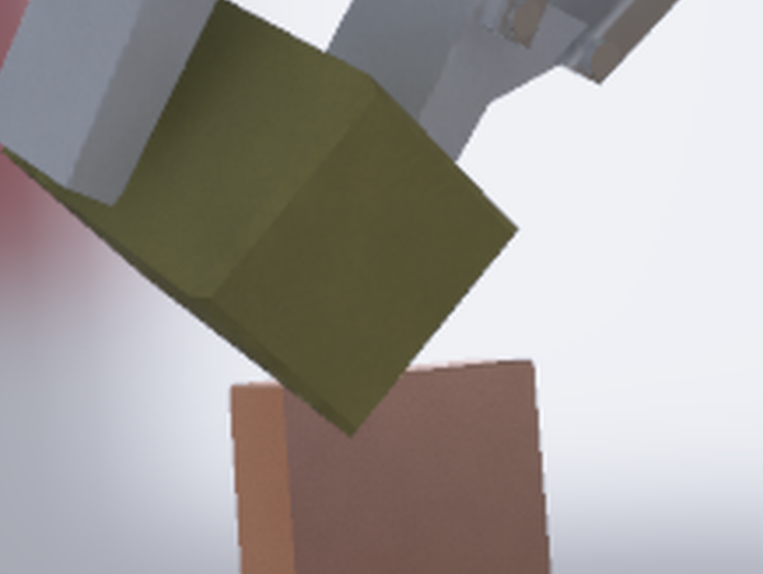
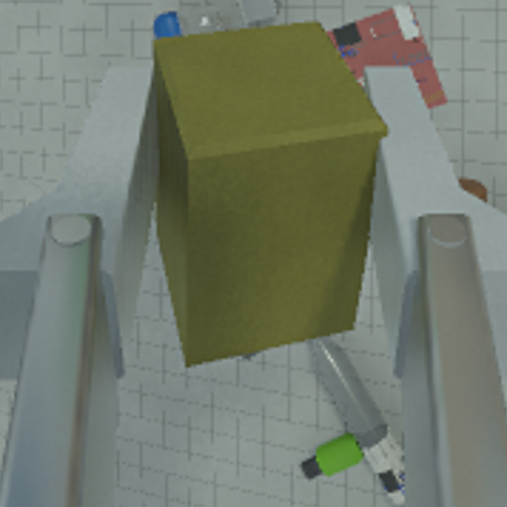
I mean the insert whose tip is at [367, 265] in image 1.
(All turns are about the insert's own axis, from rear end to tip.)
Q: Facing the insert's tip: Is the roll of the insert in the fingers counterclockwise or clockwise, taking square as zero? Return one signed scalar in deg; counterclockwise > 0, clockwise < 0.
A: -16.0

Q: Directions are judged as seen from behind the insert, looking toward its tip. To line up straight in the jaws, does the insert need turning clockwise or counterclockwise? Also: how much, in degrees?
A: 16.0° clockwise

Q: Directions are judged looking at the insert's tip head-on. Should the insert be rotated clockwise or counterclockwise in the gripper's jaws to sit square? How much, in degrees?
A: 16.0° counterclockwise
